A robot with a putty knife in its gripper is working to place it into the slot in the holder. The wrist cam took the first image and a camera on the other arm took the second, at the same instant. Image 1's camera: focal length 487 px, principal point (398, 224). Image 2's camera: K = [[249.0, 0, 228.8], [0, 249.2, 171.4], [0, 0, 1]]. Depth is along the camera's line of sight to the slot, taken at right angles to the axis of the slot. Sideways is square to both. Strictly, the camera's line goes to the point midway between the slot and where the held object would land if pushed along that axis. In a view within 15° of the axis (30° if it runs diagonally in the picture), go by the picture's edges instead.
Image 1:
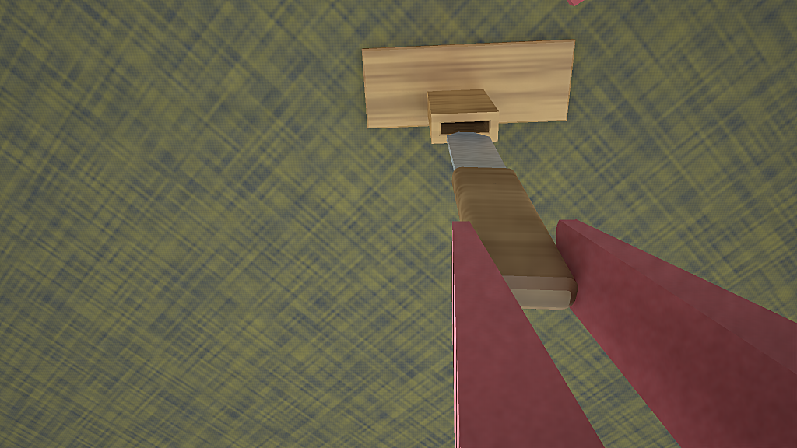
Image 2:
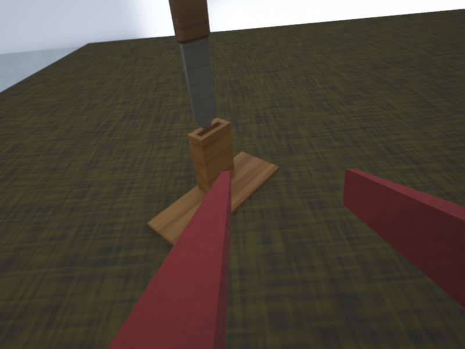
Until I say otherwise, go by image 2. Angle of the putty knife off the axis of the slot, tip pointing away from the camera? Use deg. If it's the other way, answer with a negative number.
0.0
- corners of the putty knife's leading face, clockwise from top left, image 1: (458, 131), (473, 132), (473, 134), (458, 134)
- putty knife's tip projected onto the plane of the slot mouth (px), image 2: (206, 127)
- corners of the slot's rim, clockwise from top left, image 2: (195, 133), (217, 121), (222, 123), (201, 136)
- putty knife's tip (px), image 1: (466, 133)
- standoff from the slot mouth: 1 mm
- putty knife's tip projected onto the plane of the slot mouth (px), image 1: (465, 133)
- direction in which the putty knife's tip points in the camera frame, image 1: [0.02, -0.44, 0.90]
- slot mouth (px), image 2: (209, 128)
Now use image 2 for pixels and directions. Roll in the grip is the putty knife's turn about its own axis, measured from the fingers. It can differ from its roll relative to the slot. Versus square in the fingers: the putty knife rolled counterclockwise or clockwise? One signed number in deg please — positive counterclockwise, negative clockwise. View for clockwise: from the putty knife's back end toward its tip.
-2.8
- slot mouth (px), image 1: (464, 128)
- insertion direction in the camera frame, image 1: [0.02, -0.44, 0.90]
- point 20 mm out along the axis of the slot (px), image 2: (205, 100)
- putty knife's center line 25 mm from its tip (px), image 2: (201, 91)
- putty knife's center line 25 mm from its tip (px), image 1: (472, 150)
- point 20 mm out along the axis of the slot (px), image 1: (470, 141)
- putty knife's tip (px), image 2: (206, 126)
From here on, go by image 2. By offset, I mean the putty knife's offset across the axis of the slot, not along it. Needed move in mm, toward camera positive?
1 mm
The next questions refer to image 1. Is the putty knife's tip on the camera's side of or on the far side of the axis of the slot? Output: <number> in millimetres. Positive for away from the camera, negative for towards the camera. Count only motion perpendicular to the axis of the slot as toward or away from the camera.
2
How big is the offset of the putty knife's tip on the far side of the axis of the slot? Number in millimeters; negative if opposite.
2
